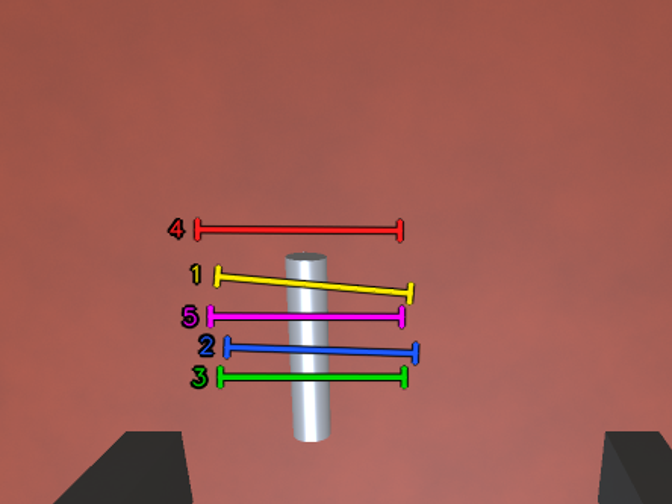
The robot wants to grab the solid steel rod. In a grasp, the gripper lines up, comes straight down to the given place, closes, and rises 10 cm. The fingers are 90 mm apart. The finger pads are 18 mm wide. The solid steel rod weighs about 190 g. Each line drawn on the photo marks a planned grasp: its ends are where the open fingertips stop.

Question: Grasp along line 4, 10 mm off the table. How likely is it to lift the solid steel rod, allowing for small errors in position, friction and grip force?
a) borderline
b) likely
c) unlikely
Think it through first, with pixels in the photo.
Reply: Open fingertips: (197, 229) and (399, 230)
Way in: clear.
Between the pads: nothing. They close 3 mm to the side of it.
Answer: c
